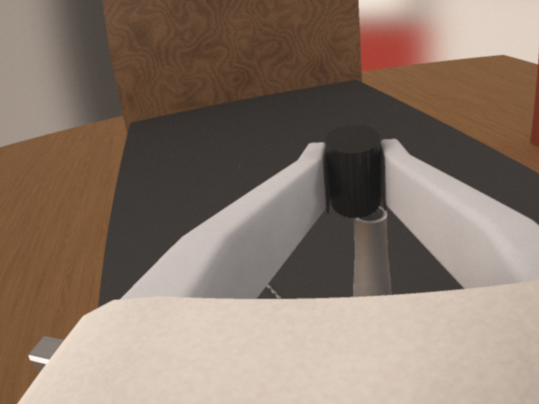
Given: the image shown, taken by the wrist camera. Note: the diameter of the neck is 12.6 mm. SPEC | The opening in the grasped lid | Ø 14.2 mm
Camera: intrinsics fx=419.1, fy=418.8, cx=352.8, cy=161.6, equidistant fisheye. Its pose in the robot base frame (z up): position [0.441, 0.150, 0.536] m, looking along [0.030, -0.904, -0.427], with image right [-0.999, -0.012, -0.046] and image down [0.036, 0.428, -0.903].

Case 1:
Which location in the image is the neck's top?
(370, 213)
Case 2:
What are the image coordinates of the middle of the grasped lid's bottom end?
(356, 201)
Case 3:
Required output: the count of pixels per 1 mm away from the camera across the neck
1.4
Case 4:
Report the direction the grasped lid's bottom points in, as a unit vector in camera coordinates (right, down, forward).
[0.04, 0.82, 0.57]
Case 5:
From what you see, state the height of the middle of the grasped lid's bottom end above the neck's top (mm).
8.0 mm
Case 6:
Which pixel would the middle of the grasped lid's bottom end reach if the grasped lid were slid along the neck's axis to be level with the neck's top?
(356, 220)
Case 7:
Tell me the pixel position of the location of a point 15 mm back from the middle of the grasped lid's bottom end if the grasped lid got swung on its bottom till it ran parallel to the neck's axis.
(354, 163)
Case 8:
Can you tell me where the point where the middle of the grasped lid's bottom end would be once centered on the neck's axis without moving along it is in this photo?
(369, 194)
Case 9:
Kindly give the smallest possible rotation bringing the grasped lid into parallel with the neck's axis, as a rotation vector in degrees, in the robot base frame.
[10, 0, 0]
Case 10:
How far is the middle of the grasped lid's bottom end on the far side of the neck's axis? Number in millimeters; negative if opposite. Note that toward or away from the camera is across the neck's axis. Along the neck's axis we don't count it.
-4.3
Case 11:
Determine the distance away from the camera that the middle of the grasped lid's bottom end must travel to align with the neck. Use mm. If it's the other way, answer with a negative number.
4.3
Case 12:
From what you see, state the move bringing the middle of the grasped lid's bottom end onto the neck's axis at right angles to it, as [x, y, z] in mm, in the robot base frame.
[-4.9, -4.4, 0.0]
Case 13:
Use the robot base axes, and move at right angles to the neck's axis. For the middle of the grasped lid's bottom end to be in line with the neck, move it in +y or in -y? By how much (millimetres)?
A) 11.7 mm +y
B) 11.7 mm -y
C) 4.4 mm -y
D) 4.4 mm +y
C
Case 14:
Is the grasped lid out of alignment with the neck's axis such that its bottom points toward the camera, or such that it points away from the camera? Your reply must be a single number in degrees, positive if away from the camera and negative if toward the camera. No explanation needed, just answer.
10
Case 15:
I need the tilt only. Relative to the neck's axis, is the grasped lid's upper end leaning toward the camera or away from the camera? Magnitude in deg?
toward, 10°
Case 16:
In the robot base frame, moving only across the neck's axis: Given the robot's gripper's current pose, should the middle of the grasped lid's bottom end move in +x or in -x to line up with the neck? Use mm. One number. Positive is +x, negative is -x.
-4.9
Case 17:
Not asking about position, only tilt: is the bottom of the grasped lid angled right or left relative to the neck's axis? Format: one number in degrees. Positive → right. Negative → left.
0
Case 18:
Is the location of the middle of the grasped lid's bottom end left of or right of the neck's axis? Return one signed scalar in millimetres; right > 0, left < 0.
-5.0
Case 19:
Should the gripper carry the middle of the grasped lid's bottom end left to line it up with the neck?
no
